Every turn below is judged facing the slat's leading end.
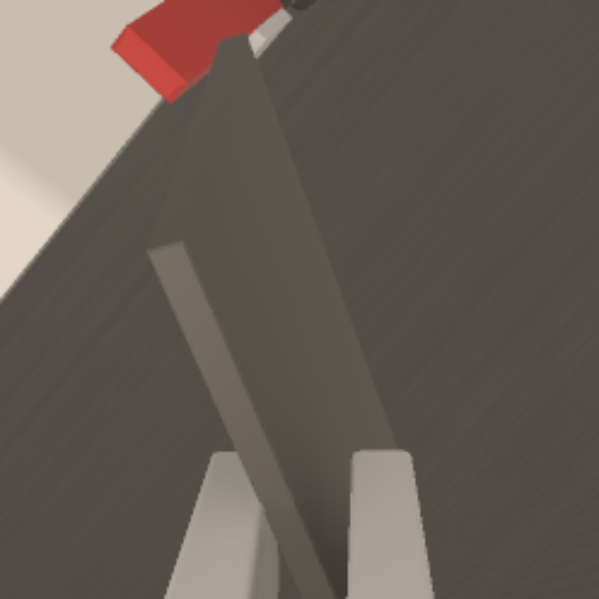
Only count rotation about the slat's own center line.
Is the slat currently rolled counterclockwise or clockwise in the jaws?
clockwise
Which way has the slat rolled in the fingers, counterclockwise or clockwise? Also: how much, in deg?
17° clockwise
